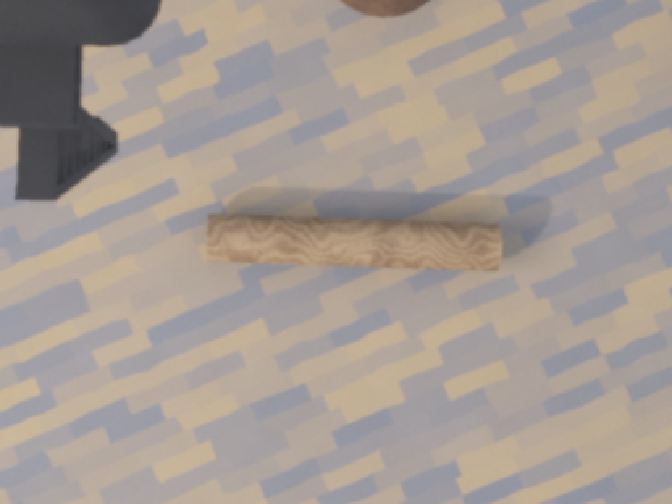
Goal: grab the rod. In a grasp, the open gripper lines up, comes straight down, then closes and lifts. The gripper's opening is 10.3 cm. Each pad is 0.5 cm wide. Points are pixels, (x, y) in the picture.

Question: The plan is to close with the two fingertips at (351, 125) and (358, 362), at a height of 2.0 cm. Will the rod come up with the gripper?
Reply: No.
